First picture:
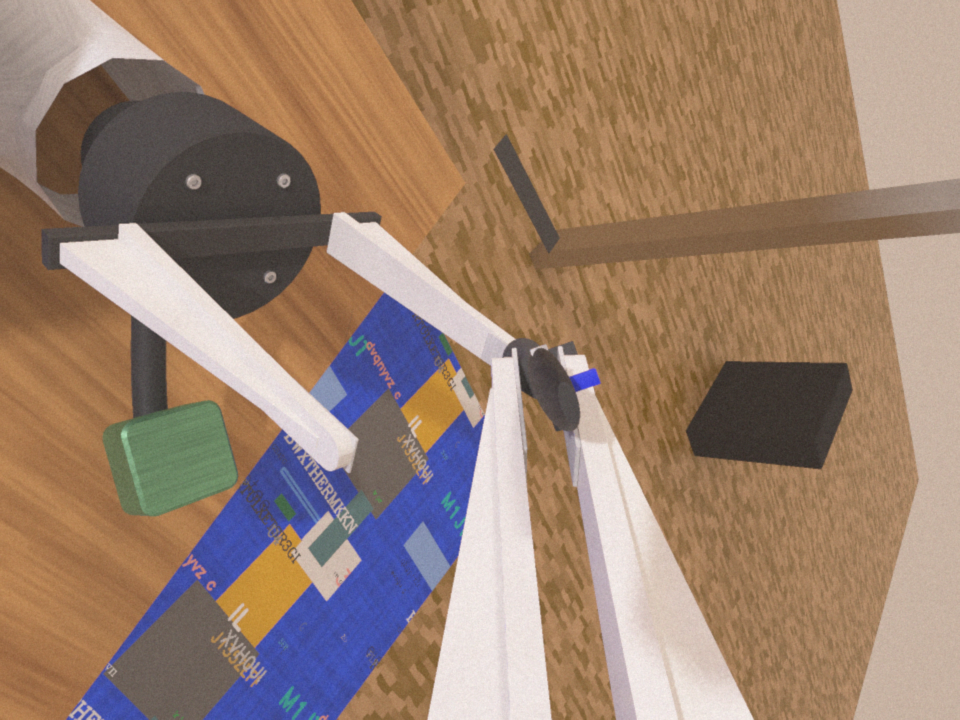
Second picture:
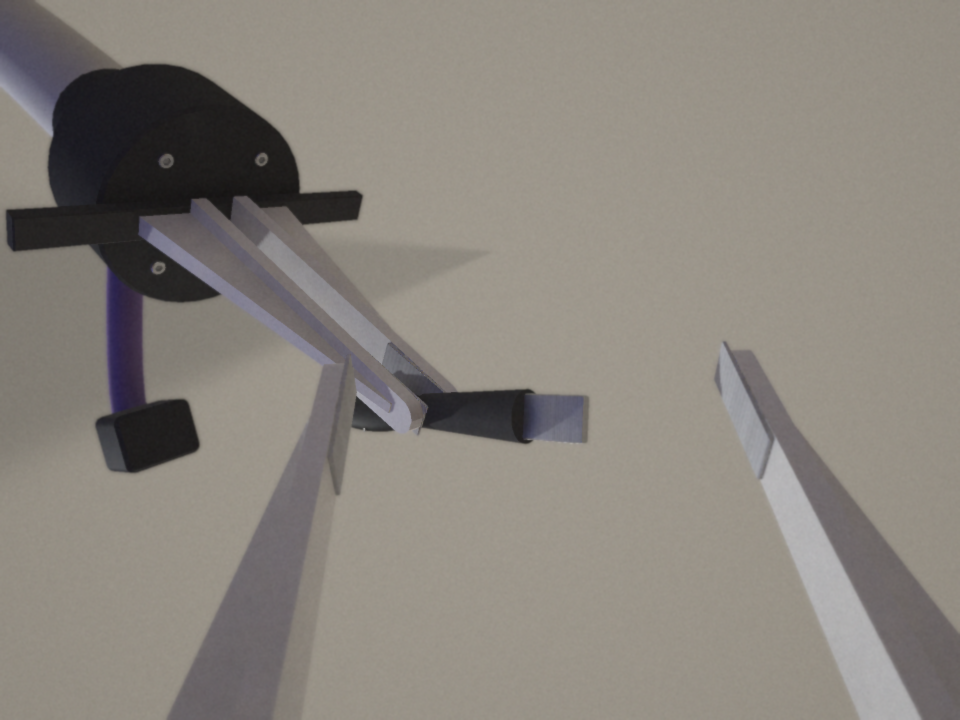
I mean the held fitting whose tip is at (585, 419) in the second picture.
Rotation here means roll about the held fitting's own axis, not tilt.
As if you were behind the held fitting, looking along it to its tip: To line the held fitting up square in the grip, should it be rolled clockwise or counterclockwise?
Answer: clockwise

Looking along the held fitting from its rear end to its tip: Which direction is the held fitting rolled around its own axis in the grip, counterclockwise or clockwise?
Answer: counterclockwise
